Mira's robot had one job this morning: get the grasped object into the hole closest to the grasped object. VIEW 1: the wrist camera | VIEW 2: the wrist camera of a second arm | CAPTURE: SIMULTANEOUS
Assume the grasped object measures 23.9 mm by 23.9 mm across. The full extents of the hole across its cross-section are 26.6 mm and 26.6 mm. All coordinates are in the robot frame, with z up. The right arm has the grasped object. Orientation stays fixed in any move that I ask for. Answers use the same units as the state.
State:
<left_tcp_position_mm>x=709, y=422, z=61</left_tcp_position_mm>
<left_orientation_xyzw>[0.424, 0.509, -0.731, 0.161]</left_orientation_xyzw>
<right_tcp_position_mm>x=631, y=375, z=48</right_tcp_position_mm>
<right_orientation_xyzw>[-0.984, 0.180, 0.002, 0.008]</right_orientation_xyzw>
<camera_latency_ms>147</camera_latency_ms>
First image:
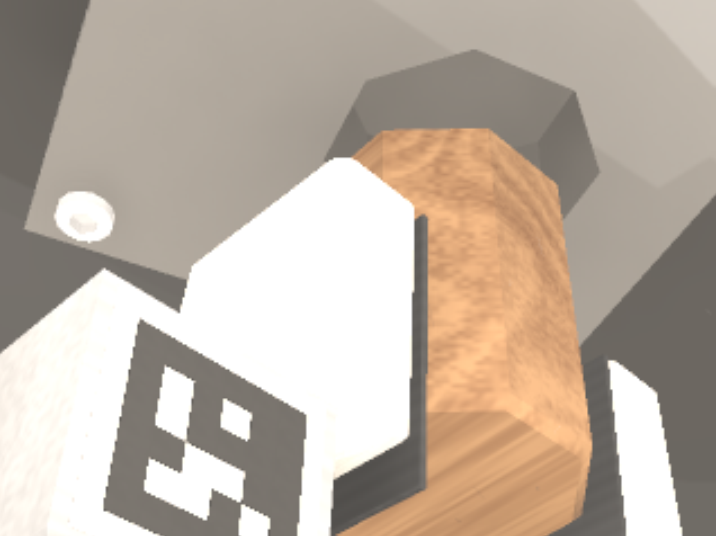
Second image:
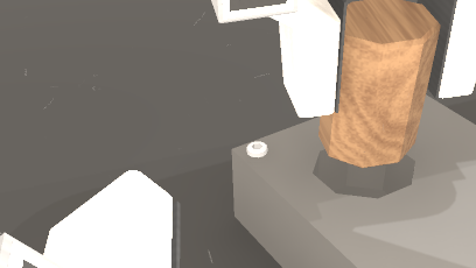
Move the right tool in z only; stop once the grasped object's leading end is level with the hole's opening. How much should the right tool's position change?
x=0, y=0, z=-6

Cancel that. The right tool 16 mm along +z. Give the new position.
x=631, y=375, z=64
